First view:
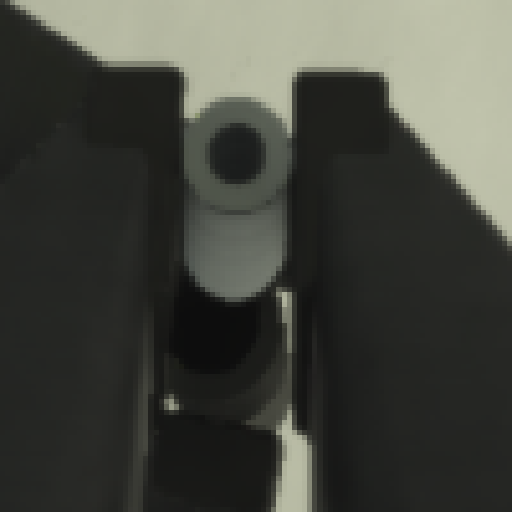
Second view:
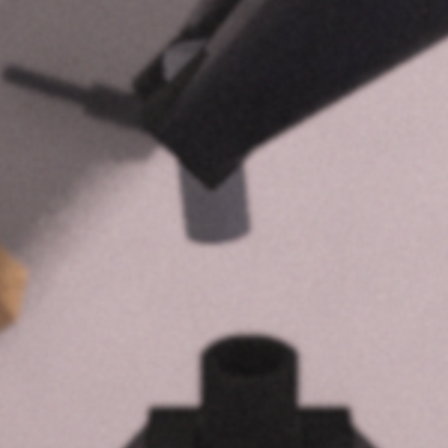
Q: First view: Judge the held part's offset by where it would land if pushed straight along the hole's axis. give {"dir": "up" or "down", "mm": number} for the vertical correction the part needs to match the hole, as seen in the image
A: {"dir": "down", "mm": 3}

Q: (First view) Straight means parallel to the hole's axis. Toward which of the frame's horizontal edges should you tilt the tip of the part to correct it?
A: Toward the top edge

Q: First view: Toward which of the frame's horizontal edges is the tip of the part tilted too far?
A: Toward the bottom edge

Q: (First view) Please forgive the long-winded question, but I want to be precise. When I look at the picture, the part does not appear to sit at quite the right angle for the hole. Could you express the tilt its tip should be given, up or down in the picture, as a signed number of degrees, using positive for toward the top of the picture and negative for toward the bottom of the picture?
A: +5°

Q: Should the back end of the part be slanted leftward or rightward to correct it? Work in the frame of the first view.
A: It should be slanted leftward.

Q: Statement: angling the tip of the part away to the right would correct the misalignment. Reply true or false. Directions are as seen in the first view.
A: true

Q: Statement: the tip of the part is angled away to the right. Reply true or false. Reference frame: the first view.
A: false

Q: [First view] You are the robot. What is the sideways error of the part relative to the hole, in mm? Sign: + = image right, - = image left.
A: +3 mm

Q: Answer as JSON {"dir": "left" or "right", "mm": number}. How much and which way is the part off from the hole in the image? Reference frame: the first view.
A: {"dir": "right", "mm": 3}

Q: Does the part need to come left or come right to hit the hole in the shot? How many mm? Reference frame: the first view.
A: Left, 3 mm
